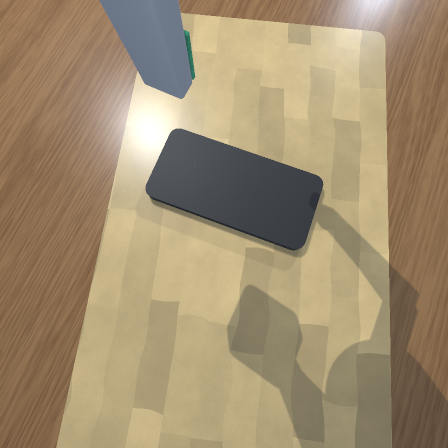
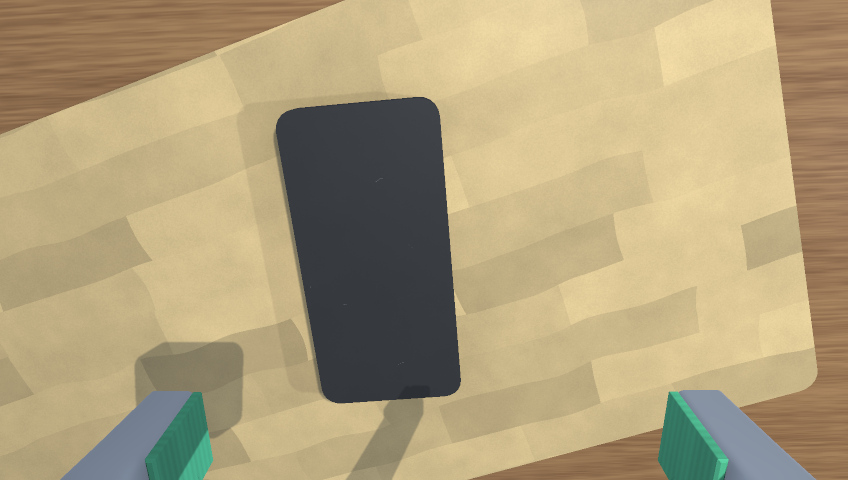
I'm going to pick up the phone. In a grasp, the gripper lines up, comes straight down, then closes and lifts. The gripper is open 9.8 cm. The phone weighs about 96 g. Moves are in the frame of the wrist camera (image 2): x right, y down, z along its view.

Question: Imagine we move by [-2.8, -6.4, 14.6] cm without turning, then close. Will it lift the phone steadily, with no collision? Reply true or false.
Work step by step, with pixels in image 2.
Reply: Open fingertips: [272, 191] and [471, 190]
Their height above the table: 0.6 cm
Way in: clear.
The fingers overlap it by 0.4 cm from their tips.
Width at the pads: 7.8 cm
Once gripped, the pads press on it head-on.
Weight: about 96 g
Center of mass: [376, 262], 3.9 cm horizontally from the middle of where it's gripped
The pads can hold that.
Answer: true
